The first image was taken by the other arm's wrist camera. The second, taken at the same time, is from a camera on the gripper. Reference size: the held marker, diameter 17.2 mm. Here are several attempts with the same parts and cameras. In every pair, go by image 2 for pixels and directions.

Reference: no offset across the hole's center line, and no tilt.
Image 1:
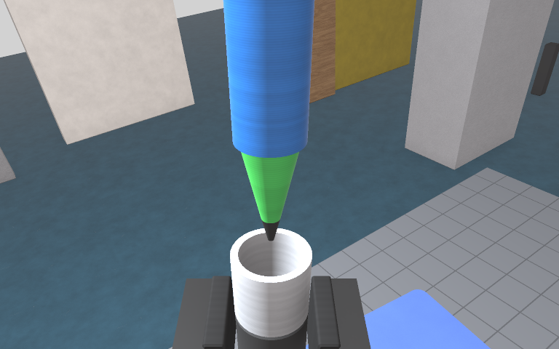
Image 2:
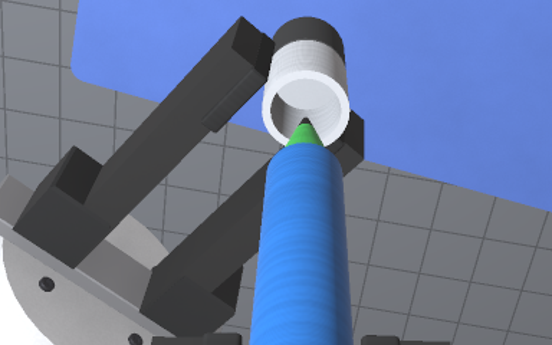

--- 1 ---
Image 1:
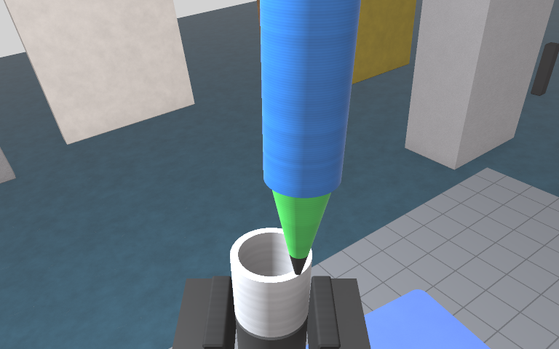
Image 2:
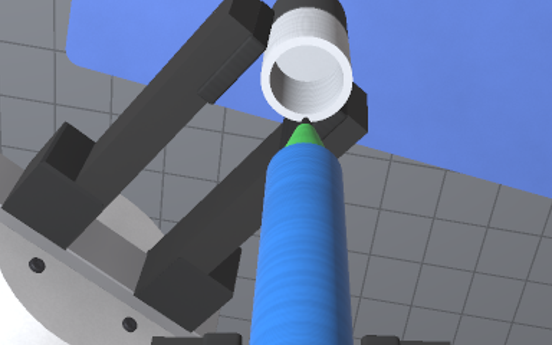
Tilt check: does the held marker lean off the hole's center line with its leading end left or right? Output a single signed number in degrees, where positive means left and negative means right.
0
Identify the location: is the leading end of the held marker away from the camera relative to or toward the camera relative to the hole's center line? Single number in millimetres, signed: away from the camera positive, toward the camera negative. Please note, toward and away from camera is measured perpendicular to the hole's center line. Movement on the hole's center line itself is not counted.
+10.8
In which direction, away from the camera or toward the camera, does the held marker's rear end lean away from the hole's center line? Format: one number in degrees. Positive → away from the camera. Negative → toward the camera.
0
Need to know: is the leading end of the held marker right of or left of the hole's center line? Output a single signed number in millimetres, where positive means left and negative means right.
+0.1
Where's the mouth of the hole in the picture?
[306, 80]
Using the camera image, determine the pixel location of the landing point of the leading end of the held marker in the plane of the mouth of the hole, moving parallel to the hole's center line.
[305, 119]
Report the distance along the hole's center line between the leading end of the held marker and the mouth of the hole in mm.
0.2 mm

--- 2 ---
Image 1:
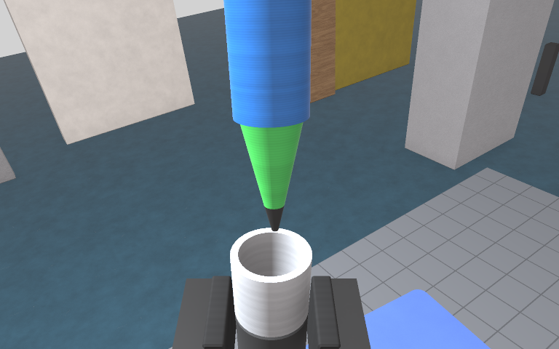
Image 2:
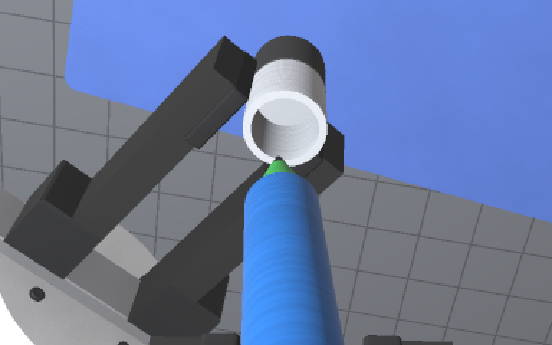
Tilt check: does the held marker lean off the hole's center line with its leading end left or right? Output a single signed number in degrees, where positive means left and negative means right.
+3
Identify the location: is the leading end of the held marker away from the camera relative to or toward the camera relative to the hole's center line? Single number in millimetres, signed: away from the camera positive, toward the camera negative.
+3.3
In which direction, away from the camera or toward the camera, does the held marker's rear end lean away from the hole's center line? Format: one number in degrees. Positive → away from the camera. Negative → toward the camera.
-7
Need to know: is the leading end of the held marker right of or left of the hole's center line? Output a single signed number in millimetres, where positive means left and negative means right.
+1.1
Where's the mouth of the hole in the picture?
[284, 129]
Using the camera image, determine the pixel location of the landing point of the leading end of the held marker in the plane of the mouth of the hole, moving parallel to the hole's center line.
[279, 140]
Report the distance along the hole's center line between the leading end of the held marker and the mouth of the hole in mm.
10.9 mm

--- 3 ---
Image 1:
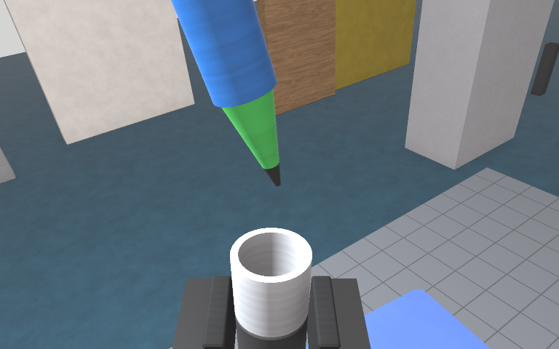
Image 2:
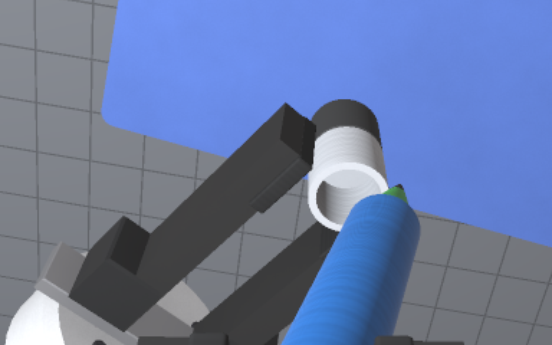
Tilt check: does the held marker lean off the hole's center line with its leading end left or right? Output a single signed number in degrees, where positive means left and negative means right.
-11
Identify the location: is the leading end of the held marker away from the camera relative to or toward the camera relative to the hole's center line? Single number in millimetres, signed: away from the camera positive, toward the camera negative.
-8.7
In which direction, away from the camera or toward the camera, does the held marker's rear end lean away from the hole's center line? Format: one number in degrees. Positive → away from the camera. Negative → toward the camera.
-12
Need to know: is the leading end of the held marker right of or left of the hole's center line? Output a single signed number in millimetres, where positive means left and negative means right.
-14.1
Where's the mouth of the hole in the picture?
[348, 198]
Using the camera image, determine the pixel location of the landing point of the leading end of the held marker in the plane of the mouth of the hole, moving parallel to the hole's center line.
[395, 164]
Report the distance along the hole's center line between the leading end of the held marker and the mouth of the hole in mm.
12.3 mm
